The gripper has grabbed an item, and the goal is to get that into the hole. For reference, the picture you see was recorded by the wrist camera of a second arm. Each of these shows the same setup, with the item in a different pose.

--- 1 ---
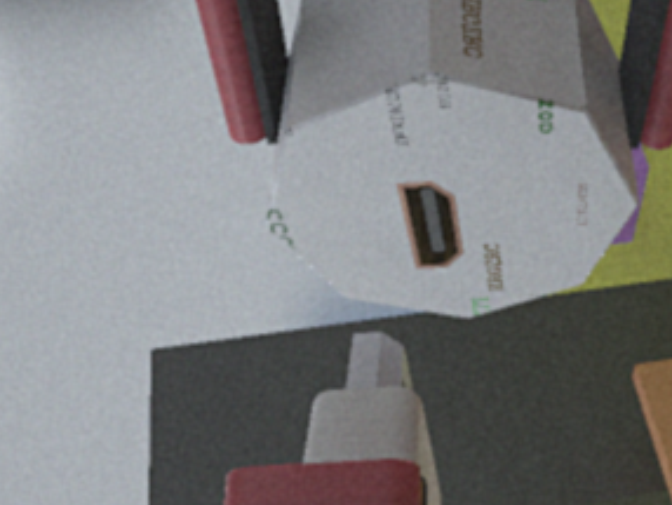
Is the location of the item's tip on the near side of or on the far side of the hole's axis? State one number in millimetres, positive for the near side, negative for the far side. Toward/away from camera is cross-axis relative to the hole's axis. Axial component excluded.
+1.1
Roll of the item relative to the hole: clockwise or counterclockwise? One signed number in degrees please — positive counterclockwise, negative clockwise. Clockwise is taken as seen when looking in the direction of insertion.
+0.4
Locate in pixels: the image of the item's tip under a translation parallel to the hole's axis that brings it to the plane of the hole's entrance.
(394, 219)
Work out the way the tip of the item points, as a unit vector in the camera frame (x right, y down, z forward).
[-0.02, -0.72, 0.70]
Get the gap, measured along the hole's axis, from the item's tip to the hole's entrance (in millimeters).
20.6 mm

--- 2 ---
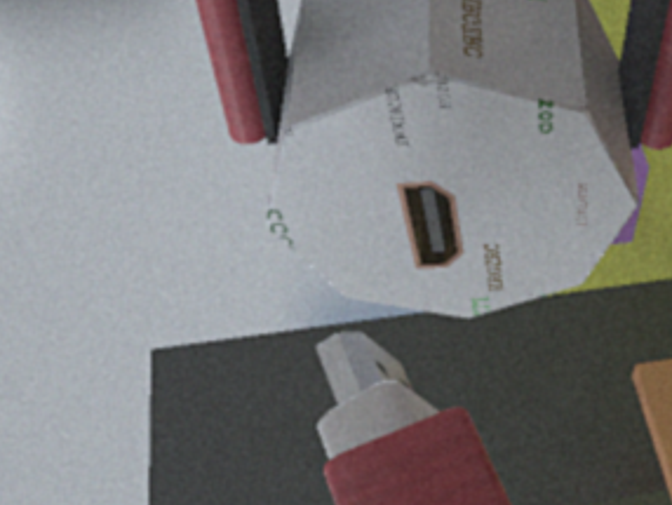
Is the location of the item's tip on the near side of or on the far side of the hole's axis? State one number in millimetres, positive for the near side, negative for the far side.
-6.5
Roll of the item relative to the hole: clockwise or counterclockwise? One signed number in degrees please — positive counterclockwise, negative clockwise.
+18.1
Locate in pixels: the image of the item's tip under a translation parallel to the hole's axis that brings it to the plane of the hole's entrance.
(369, 258)
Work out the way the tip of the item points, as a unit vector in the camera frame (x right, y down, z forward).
[-0.40, -0.78, 0.48]
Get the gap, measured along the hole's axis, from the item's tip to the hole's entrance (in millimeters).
13.6 mm

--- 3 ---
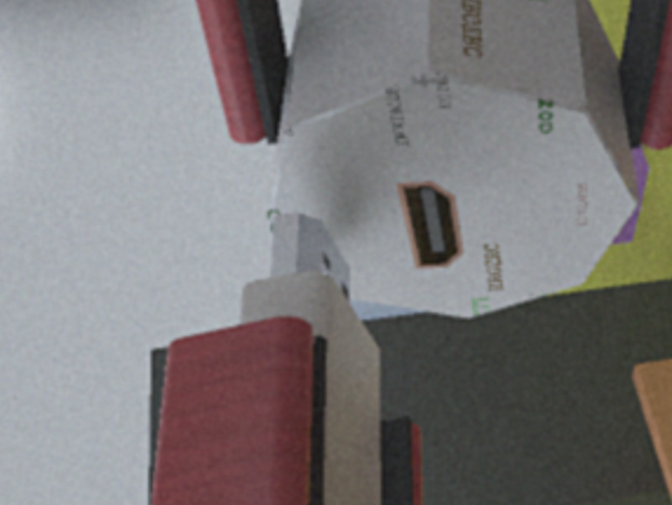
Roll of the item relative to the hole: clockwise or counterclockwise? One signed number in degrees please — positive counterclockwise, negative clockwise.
+6.5
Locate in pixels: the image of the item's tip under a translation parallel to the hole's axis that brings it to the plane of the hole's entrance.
(319, 223)
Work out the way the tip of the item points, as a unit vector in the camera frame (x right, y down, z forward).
[-0.07, -0.88, 0.47]
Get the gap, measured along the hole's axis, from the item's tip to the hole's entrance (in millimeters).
3.3 mm

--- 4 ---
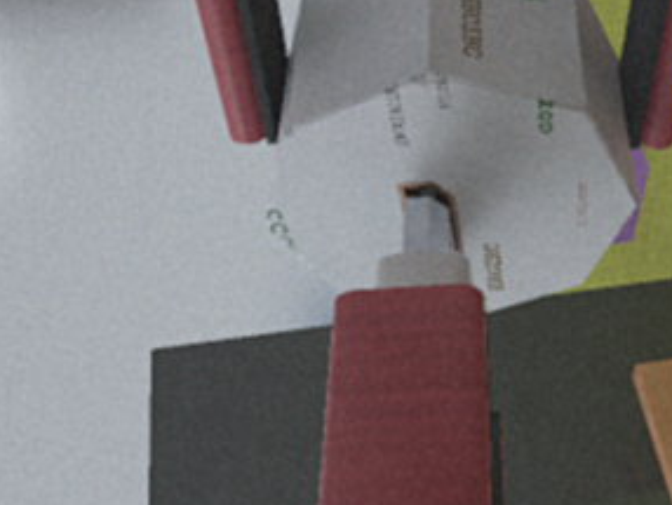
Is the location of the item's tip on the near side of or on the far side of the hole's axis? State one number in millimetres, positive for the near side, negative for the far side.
0.0
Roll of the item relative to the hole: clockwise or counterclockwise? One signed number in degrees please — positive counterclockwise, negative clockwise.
0.0
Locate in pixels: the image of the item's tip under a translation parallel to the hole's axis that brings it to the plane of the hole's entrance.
(433, 227)
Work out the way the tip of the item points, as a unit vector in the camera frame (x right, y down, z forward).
[-0.04, -0.84, 0.53]
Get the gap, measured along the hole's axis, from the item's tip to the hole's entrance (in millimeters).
1.3 mm

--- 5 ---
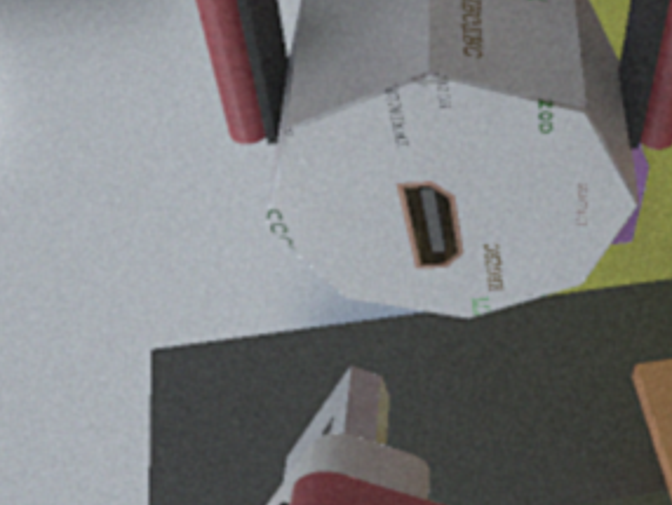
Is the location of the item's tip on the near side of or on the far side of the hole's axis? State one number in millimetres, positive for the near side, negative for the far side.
+8.8
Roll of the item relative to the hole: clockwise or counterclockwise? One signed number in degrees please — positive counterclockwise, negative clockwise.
-34.5
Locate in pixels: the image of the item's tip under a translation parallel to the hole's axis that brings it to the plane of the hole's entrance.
(358, 170)
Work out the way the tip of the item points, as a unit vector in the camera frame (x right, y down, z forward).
[-0.04, -0.71, 0.71]
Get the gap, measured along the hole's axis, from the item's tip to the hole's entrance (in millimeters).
29.3 mm

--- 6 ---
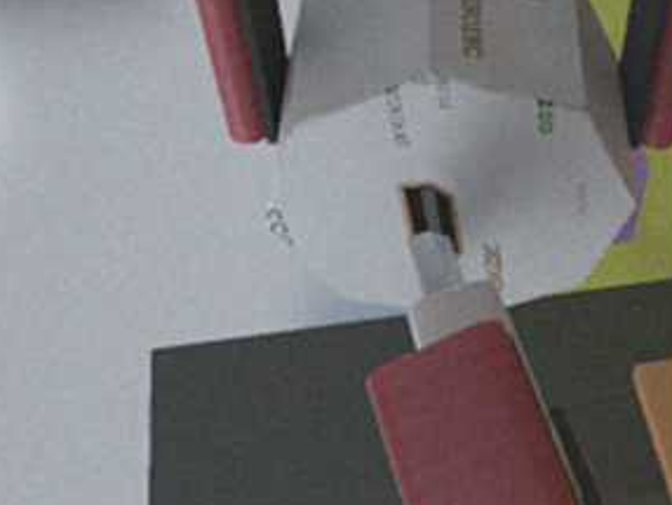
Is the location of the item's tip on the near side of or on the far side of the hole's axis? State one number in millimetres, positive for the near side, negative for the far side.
-1.7
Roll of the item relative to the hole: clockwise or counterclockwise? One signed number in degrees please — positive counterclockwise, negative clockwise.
+0.4
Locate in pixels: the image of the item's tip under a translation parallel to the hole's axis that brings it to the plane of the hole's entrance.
(433, 236)
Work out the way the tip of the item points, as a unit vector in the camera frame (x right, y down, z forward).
[-0.33, -0.82, 0.46]
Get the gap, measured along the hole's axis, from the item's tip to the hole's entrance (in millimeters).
4.3 mm
